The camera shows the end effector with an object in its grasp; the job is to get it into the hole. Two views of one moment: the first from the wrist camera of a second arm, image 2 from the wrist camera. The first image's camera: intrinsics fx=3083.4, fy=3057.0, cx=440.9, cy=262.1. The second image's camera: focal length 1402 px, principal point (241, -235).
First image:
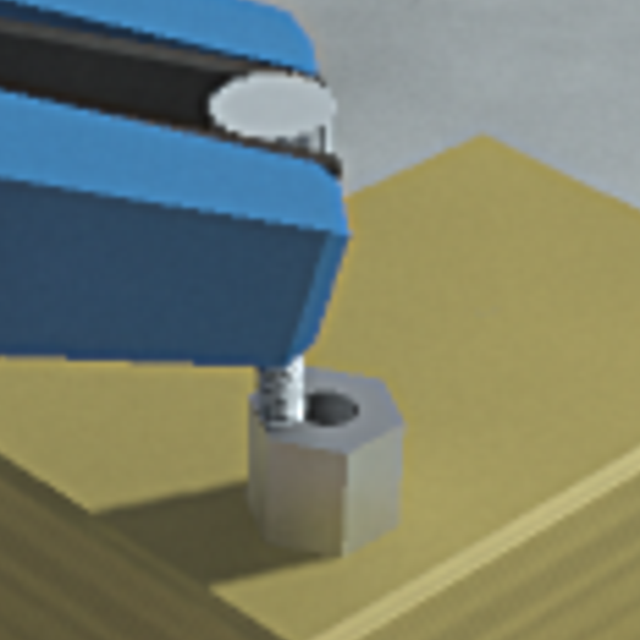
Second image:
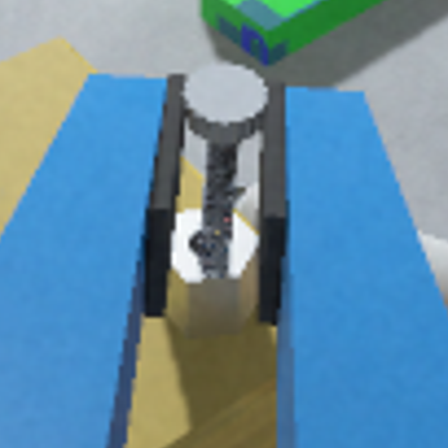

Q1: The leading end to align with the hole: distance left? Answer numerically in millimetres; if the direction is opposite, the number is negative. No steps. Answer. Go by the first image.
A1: -3
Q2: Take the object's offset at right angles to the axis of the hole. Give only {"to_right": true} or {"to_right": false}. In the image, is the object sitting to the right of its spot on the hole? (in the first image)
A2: {"to_right": false}
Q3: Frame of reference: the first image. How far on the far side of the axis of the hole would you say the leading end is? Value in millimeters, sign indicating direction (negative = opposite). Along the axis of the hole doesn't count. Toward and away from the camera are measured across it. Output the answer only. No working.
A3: -1
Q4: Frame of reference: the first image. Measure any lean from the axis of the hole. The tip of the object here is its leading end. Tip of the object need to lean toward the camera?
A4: Yes
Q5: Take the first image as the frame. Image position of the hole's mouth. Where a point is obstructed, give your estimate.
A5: (326, 408)
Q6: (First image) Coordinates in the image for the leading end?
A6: (280, 413)
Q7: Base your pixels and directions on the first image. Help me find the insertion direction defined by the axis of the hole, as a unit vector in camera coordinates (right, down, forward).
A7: [-0.06, 0.85, 0.52]
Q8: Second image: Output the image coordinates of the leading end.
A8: (214, 265)
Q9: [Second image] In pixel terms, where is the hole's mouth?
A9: (208, 243)
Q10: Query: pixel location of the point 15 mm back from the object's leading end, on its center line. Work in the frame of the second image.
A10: (221, 151)
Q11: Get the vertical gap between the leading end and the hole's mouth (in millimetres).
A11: 0
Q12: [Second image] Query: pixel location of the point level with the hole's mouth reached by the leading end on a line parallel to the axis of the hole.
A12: (214, 267)
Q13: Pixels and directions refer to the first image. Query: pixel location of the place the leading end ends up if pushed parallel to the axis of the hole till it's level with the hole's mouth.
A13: (280, 416)
